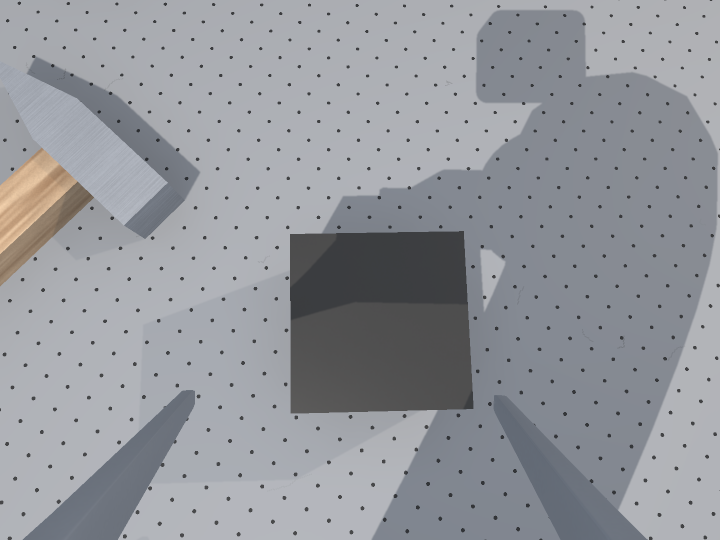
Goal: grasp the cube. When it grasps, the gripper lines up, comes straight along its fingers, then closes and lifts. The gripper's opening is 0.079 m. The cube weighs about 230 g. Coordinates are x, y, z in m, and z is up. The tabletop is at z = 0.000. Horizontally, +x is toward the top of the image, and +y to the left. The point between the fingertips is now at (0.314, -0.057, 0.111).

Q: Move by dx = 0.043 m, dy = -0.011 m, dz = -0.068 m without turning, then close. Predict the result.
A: It's held firmly, and lifts cleanly.
